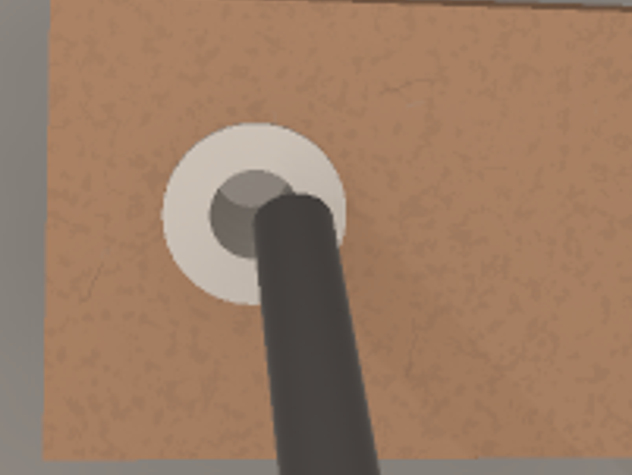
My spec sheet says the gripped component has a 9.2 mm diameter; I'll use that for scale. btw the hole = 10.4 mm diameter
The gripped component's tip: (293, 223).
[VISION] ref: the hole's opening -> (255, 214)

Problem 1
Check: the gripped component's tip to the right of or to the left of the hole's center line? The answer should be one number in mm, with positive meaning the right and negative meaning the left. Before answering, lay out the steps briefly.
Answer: Tip at (293, 223), hole at (255, 214)
Gap along the axis ≈ 2.4 mm
Pushed straight in, it lands at (292, 219)
Its miss has a component of 36.9 px to the right
Scale that way ≈ 8.72 px/mm
Offset = 36.9 / 8.72 = 4.2 mm
Answer: 4.2
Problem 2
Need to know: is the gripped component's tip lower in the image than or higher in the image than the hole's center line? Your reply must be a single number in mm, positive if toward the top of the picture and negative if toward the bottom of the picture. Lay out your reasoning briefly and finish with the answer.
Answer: Tip at (293, 223), hole at (255, 214)
Gap along the axis ≈ 2.4 mm
Pushed straight in, it lands at (292, 219)
Its miss has a component of 5.3 px toward the bottom of the picture
Scale that way ≈ 8.58 px/mm
Offset = 5.3 / 8.58 = 0.6 mm
Answer: -0.6
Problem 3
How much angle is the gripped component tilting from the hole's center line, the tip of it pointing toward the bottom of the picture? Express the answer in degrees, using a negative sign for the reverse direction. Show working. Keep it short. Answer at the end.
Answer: Tip at (293, 223)
30 mm back along its center line: (324, 443)
If it were straight, that would be at (309, 296)
The difference has a component of 163.2 px toward the bottom of the picture
At about 10.74 px/mm, that's 163.2 / 10.74 = 15.2 mm
Its tail end leans asin(15.2 / 30) = 30° that way, so its tip points toward the top of the picture
Answer: -30
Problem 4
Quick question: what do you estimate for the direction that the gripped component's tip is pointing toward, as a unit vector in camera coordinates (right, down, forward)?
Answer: [-0.14, -0.58, 0.80]
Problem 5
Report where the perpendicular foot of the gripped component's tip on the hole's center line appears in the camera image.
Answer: (255, 219)
